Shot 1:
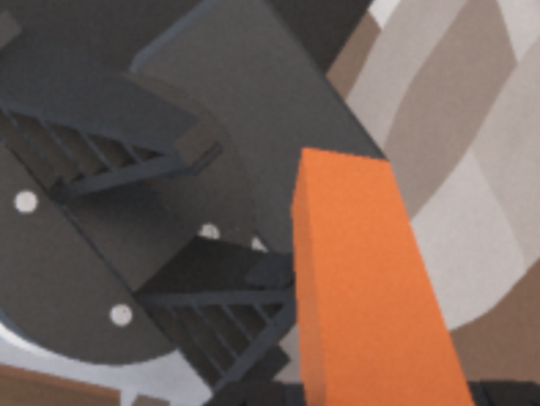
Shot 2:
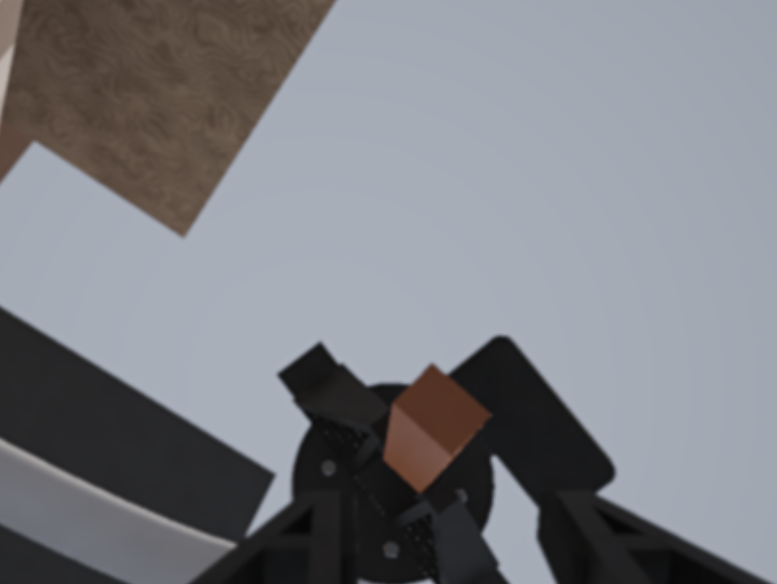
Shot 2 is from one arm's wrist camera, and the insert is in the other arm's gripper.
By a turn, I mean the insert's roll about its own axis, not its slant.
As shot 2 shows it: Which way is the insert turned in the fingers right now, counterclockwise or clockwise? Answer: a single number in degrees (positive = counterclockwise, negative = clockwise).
9.3
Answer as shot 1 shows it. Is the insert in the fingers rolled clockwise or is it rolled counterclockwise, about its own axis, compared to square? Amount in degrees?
9.3° clockwise
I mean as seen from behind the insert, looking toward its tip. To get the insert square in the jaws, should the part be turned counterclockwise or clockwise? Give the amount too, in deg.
9.3° counterclockwise
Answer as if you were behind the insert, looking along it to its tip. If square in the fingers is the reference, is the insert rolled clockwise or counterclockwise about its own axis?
Clockwise
